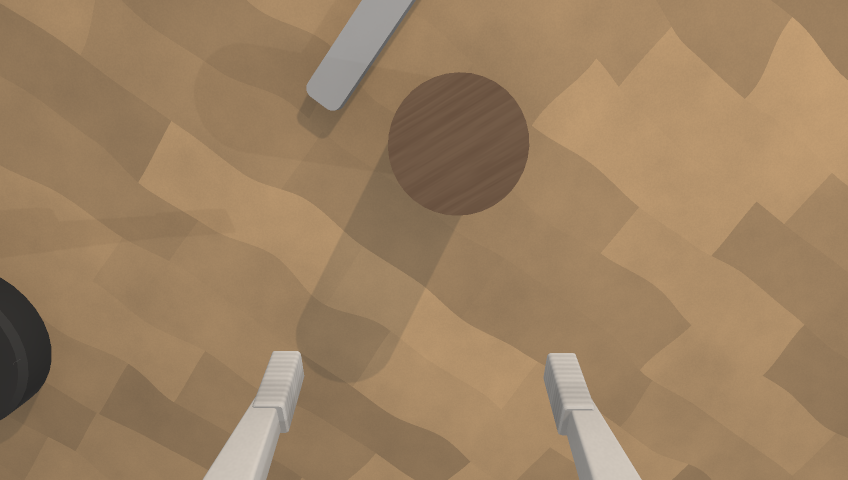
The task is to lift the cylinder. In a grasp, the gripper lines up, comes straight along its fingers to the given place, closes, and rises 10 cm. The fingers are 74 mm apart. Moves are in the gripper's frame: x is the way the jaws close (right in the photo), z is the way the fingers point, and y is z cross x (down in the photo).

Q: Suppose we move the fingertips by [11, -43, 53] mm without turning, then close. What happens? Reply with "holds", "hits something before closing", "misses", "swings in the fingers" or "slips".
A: holds
